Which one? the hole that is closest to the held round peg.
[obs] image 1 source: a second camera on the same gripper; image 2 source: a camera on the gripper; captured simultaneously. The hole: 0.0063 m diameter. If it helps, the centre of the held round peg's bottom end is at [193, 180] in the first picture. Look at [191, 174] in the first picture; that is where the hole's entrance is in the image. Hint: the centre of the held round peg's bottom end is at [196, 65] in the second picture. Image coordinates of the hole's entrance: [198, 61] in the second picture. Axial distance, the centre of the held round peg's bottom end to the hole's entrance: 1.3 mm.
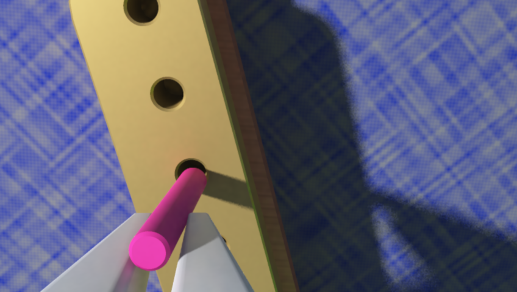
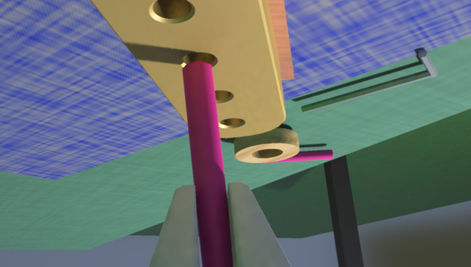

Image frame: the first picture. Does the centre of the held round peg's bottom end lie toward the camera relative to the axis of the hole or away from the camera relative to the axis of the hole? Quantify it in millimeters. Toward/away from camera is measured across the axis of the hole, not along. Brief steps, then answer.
The first picture: leading end at [193, 180], hole at [191, 174]
The second picture: leading end at [196, 65], hole at [198, 61]
Let g be the gap along the axis, d the offset away from the first picture's camera, and s the offset to the right in the first picture
s ≈ 0.7 mm
In the first picture it looks 1.1 mm out along the axis: 0.34 g + 0.94 d - 0.01 s = 1.1
In the second picture it looks 0.8 mm out along the axis: 0.88 g - 0.44 d - 0.15 s = 0.8
Solving: g = 1.4 mm, d = 0.7 mm
Final answer: away, 0.7 mm
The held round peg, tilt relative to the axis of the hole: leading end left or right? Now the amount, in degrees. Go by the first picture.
right, 4°
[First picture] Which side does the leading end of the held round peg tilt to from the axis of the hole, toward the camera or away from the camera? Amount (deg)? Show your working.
Leading end at [193, 180]
30 mm back along its center line: [166, 224]
If it were straight, that would be at [175, 244]
The difference has a component of 15.7 px toward the camera
At about 5.76 px/mm, that's 15.7 / 5.76 = 2.7 mm
Its rear end leans asin(2.7 / 30) = 5° that way, so its leading end points away from the camera
Final answer: away, 5°
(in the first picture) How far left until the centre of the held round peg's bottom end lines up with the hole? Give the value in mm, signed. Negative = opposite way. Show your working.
Leading end at [193, 180], hole at [191, 174]
Gap along the axis ≈ 1.3 mm
Pushed straight in, it lands at [194, 178]
Its miss has a component of 3.4 px right
Scale that way ≈ 4.69 px/mm
Offset = 3.4 / 4.69 = 0.7 mm
Final answer: 0.7
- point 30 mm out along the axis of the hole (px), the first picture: [173, 235]
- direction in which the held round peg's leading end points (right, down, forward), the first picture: [0.03, -0.17, 0.98]
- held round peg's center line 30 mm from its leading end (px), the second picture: [214, 224]
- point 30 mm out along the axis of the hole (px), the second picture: [208, 215]
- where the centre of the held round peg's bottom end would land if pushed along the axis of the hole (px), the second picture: [196, 59]
